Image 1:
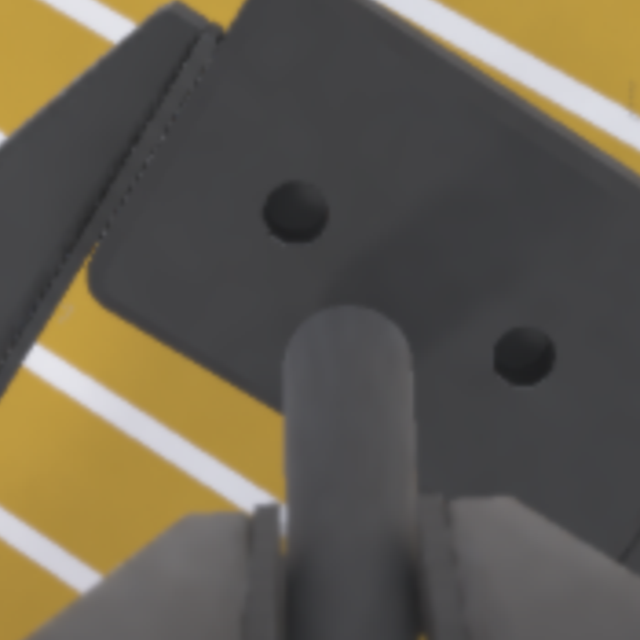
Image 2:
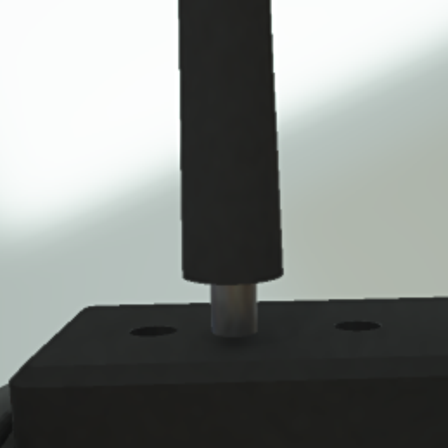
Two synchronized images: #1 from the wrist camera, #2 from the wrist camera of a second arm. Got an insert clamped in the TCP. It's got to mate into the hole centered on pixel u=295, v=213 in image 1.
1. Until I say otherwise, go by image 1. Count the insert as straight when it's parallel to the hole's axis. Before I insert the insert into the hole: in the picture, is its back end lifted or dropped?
Dropped
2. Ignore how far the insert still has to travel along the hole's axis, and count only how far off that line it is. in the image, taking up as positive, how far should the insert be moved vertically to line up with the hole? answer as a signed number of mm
+10.2 mm
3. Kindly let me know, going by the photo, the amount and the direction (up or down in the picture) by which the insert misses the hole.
Down, 10.2 mm
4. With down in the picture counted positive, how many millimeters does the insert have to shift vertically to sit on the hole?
-10.2 mm
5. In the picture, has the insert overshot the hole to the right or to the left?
It has overshot to the right.
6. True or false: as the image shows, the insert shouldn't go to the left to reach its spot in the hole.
False
